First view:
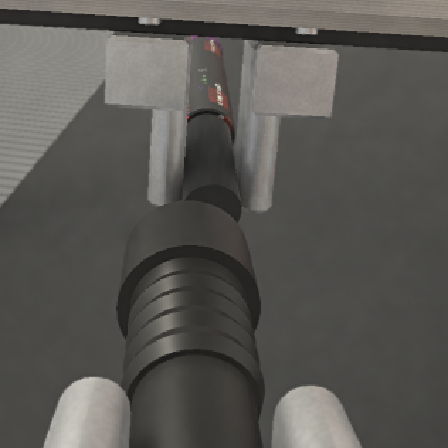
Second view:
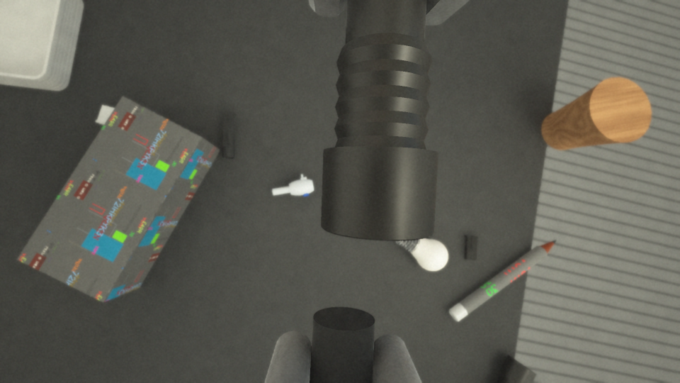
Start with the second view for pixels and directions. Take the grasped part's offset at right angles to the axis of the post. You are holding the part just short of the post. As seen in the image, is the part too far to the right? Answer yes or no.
Yes
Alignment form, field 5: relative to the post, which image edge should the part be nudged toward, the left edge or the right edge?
Left edge
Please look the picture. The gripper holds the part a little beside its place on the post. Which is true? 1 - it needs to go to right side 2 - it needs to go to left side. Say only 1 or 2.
2
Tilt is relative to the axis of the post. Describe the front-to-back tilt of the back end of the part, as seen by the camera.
Leaning toward the camera
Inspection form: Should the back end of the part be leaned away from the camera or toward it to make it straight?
The back end should be leaned 7° away from the camera.
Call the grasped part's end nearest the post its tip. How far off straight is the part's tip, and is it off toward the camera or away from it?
7°, away from the camera
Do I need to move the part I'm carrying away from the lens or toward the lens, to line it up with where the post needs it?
I need to move it away from the lens.
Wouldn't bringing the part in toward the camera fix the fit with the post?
No
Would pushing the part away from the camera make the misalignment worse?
No
